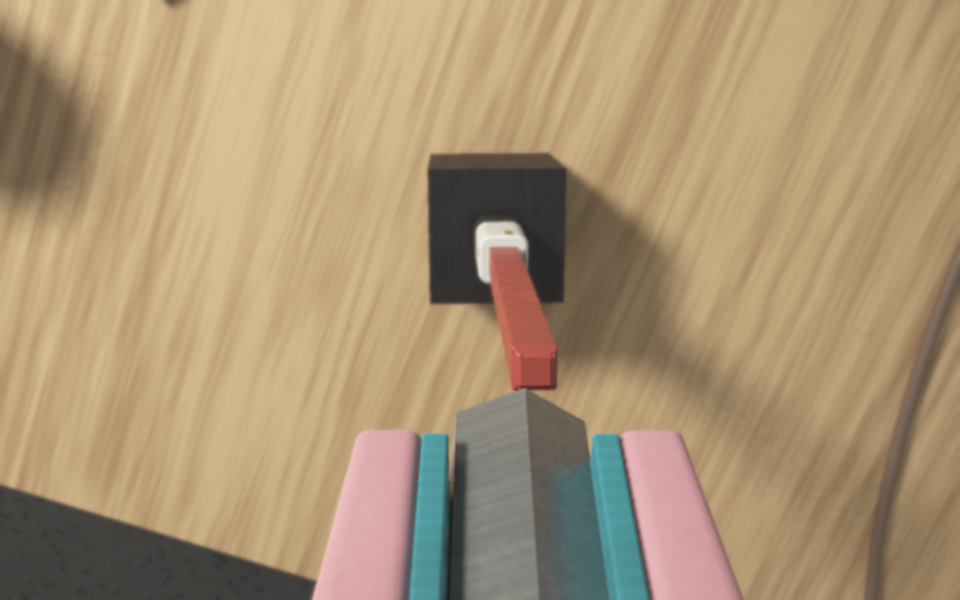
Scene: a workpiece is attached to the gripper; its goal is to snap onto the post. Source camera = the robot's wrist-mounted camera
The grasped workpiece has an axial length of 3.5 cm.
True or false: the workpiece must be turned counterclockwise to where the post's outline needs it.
False

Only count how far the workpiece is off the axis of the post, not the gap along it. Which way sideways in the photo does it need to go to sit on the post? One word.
right

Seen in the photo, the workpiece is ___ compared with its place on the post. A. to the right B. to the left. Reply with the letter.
B

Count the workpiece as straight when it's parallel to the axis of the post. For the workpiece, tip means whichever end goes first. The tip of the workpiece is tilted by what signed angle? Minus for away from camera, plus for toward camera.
+18°

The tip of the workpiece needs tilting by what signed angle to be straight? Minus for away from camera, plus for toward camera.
-18°

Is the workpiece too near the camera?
Yes

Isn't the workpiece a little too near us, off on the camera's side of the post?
Yes

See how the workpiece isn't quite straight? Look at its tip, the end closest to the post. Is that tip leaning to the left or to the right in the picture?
Right
